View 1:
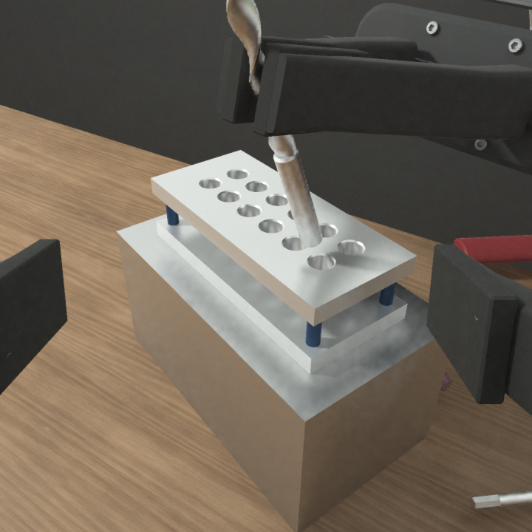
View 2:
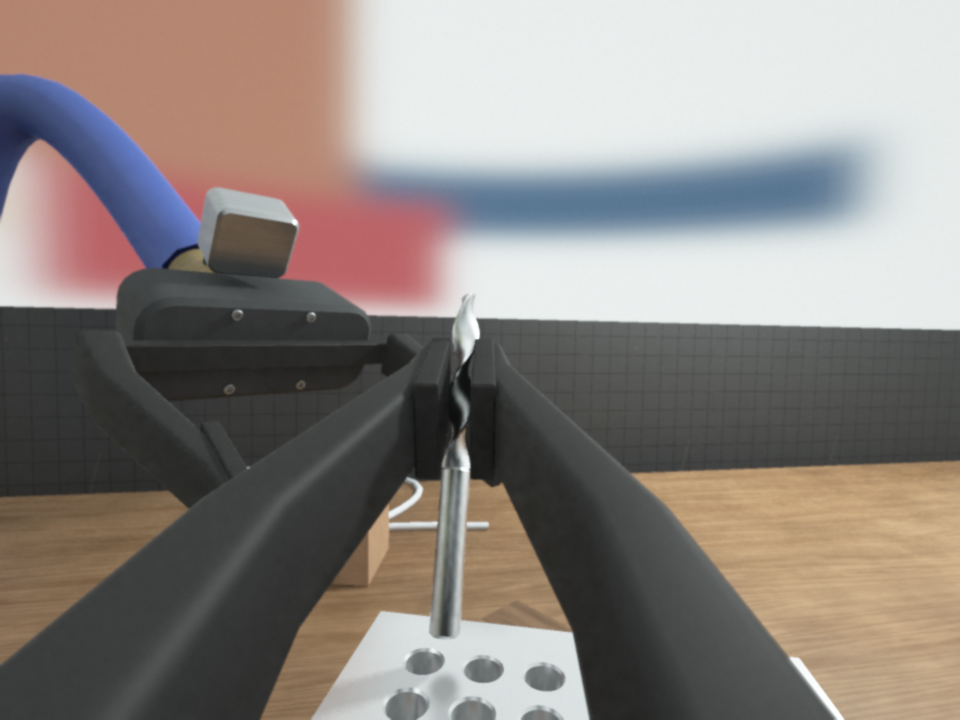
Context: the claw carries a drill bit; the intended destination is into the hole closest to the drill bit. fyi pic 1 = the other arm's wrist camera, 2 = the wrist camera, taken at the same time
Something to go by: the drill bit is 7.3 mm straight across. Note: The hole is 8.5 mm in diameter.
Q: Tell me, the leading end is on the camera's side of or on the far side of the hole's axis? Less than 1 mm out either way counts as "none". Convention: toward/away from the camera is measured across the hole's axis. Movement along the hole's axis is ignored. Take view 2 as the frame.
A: none
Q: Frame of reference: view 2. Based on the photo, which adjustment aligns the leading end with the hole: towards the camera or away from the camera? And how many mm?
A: 0.5 mm away
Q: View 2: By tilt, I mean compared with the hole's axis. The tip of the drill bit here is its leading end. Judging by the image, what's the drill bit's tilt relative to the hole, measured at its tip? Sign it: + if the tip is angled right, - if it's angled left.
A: -4°
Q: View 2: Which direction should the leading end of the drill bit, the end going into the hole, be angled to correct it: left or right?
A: right
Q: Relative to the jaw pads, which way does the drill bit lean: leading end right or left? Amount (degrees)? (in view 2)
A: 2 degrees left
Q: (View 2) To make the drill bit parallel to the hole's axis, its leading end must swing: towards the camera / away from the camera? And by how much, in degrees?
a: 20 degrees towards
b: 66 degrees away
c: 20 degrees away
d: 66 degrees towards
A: c
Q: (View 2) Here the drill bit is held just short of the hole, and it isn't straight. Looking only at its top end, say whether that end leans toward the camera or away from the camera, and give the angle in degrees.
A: Away from the camera, 20°
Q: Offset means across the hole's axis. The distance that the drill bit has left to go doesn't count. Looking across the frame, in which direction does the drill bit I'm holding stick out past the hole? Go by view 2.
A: To the right.
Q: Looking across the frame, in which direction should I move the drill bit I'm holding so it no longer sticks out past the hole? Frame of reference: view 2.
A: To the left.
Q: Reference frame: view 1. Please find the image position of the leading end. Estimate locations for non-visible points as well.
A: (312, 240)
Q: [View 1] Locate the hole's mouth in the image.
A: (321, 261)
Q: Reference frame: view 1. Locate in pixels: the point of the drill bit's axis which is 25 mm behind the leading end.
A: (295, 185)
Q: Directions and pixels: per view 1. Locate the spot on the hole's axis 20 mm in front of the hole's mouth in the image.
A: (325, 209)
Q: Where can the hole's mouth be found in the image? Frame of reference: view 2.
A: (424, 660)
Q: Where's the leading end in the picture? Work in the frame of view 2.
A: (444, 636)
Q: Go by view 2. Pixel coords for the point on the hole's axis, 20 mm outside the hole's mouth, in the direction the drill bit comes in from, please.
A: (425, 576)
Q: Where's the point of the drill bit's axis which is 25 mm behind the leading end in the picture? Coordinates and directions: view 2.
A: (452, 522)
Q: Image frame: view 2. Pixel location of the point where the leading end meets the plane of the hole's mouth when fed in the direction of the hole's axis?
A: (443, 661)
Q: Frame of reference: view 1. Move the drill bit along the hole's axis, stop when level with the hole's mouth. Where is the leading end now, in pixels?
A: (311, 255)
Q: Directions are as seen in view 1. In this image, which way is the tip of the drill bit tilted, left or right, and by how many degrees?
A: Right, 14 degrees
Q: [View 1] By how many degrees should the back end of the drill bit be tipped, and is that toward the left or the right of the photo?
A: 14°, toward the right.
